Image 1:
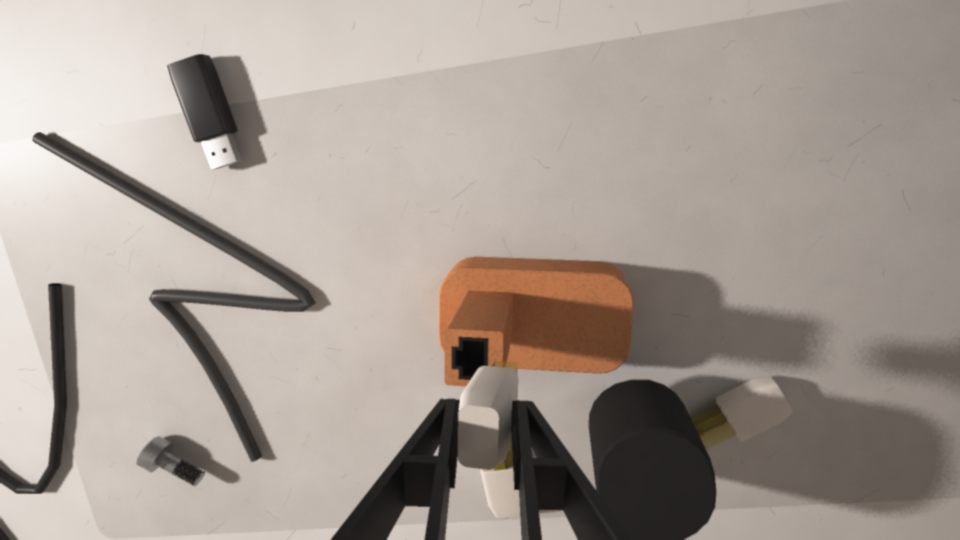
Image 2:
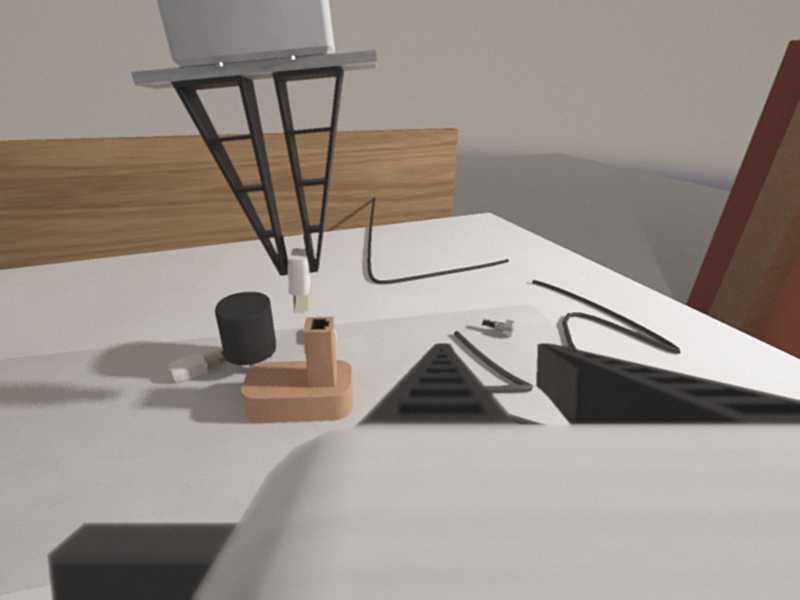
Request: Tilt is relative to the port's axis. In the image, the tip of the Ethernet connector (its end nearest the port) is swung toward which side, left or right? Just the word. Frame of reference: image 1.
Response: right
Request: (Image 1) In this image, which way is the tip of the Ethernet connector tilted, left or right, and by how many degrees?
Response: Right, 6 degrees
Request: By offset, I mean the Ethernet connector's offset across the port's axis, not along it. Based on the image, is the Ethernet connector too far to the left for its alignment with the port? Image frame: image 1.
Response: No
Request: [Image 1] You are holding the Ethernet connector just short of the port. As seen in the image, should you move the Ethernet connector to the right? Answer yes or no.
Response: No
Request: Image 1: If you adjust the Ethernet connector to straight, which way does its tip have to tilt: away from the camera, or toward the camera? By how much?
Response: Toward the camera, 4 degrees
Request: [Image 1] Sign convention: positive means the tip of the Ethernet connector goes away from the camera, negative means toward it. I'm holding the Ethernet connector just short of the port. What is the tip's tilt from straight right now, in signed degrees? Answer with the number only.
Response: 4
